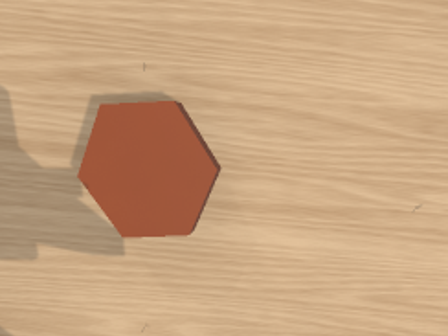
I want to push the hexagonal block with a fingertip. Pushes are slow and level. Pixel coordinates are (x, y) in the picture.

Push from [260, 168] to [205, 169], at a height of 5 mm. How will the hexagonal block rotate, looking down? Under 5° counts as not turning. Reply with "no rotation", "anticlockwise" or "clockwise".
no rotation

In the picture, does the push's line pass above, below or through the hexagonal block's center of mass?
Through it

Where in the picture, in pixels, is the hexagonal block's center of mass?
[151, 172]

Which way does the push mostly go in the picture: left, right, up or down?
left
